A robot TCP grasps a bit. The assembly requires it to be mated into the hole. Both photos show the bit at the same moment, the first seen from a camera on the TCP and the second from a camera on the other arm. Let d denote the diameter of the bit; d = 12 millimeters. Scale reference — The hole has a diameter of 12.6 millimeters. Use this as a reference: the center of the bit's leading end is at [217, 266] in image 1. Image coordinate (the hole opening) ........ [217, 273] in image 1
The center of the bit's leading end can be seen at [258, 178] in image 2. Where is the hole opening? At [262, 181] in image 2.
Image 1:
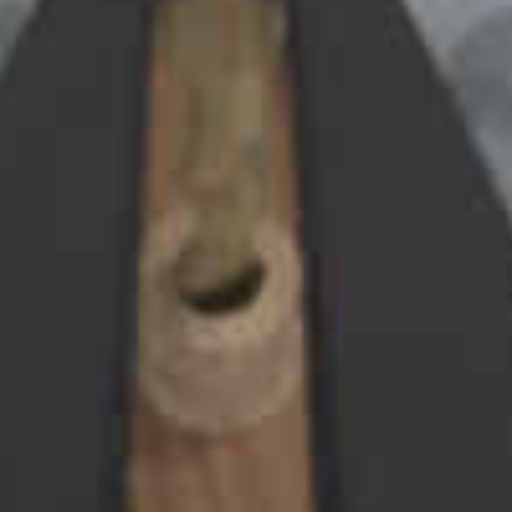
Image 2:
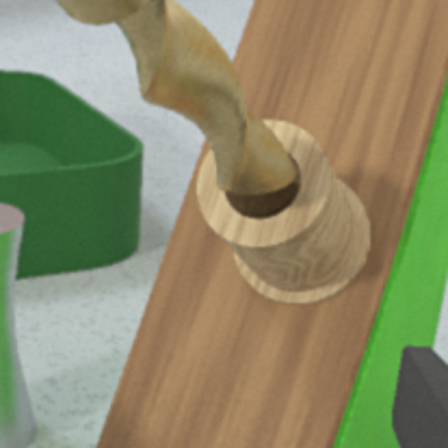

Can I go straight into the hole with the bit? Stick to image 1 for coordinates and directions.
Yes. It's lined up and straight, so push it straight in.
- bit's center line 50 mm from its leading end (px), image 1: [219, 63]
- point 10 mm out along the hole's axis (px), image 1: [217, 241]
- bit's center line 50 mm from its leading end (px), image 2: [135, 10]
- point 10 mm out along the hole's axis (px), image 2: [244, 156]
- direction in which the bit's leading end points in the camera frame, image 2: [0.40, 0.17, 0.90]
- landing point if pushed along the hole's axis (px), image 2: [261, 182]
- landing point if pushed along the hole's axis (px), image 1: [217, 272]

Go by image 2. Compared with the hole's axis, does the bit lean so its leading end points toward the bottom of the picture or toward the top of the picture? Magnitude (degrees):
0°
